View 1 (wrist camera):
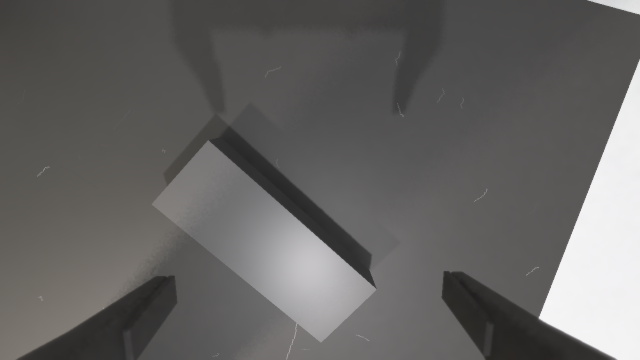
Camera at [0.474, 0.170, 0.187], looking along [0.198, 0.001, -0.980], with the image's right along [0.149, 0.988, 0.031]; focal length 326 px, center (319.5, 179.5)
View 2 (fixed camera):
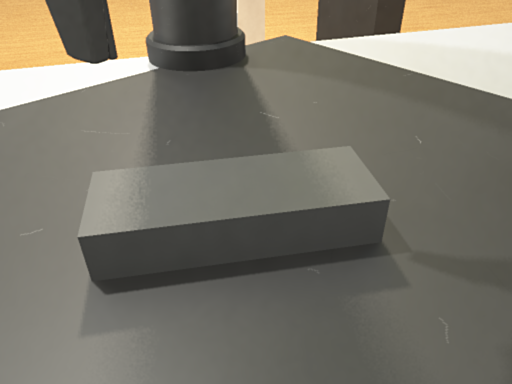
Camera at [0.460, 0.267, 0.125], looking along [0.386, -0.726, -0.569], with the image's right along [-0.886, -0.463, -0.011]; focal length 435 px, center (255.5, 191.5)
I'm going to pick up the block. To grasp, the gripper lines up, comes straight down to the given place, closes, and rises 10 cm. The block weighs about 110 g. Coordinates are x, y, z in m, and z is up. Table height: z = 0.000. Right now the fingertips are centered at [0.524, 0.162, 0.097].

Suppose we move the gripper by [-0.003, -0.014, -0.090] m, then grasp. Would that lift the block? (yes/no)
no
